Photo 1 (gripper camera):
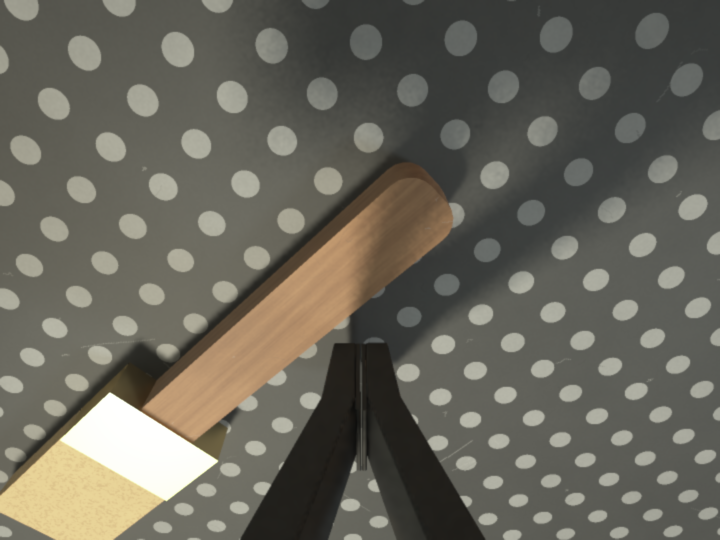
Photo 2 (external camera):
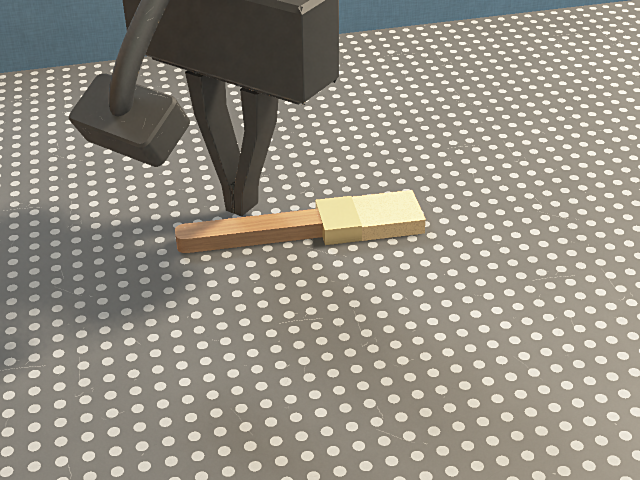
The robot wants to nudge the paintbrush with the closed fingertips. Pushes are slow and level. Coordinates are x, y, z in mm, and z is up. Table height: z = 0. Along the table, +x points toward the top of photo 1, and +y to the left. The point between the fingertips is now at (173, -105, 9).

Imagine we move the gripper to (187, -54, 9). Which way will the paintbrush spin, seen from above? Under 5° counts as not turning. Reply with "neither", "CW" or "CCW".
CCW
